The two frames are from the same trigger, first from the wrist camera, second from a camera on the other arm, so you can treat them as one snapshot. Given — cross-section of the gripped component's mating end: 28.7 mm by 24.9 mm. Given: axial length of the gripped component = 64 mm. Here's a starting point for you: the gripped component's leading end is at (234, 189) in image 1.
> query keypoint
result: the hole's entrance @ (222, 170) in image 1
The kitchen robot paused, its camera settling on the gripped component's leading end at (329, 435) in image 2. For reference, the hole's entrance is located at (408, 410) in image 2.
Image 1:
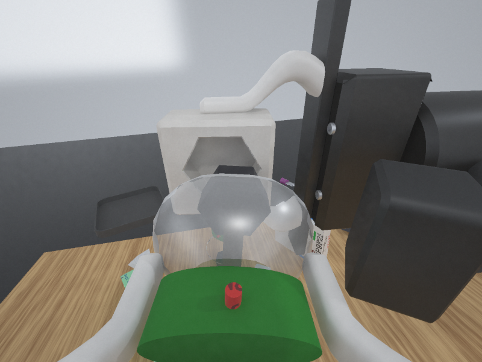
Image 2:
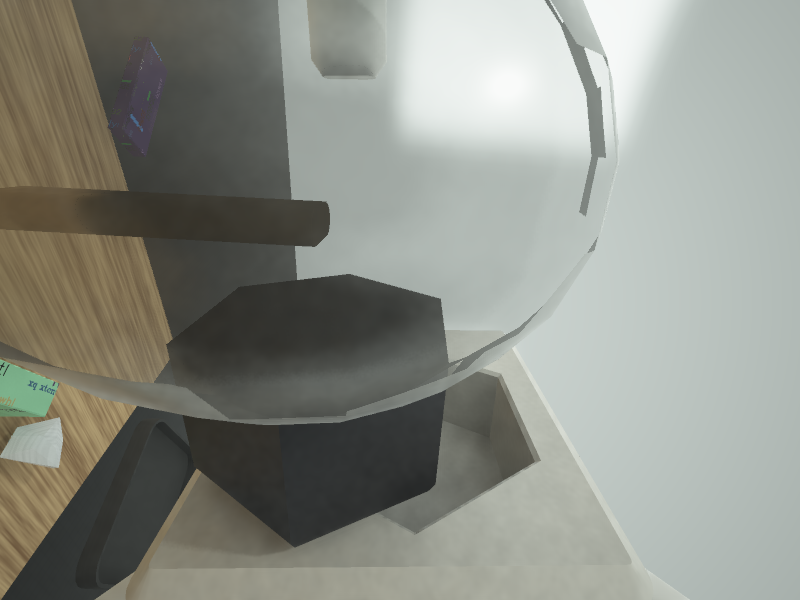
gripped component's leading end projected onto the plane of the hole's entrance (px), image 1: (234, 189)
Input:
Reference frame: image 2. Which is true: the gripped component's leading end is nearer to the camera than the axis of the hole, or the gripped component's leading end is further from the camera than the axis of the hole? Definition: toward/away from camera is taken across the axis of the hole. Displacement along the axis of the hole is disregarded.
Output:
nearer
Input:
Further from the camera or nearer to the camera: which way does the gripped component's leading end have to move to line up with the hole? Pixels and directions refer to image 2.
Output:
further
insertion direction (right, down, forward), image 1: [-0.02, -0.50, 0.87]
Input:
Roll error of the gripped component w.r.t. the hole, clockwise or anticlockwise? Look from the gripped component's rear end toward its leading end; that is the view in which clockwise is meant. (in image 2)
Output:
clockwise
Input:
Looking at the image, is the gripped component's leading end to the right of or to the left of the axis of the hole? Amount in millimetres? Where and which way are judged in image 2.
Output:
10.0 mm left
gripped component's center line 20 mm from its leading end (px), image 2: (323, 280)
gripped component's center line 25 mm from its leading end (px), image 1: (233, 225)
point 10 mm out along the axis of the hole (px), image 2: (409, 346)
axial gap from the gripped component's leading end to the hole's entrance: 0.6 mm
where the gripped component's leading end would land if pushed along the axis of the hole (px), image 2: (330, 439)
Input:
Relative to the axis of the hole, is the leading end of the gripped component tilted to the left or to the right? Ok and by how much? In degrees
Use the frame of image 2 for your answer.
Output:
2° left
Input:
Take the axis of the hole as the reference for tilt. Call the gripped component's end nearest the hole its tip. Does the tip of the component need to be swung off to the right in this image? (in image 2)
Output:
Yes.
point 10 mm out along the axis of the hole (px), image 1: (220, 181)
